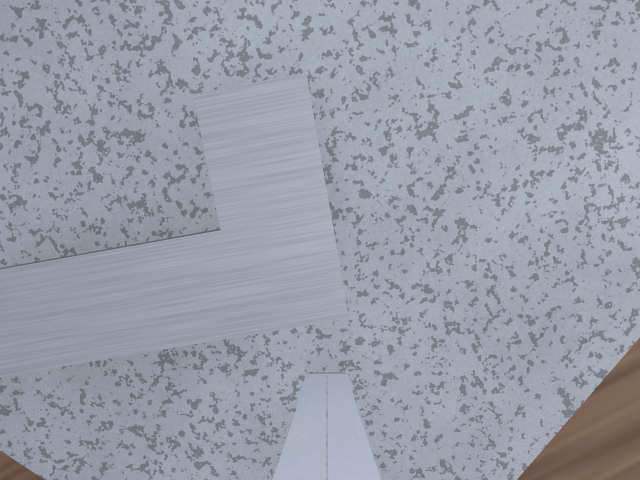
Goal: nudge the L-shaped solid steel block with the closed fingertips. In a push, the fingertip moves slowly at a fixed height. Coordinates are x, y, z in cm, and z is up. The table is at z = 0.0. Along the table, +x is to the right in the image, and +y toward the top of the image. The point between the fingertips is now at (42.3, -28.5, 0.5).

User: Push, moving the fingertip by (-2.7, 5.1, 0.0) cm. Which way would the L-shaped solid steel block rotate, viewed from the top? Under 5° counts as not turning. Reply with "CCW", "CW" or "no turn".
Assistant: CCW

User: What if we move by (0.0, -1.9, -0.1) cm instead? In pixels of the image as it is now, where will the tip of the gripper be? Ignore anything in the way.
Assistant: (326, 451)

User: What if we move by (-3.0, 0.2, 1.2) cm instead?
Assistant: (186, 398)
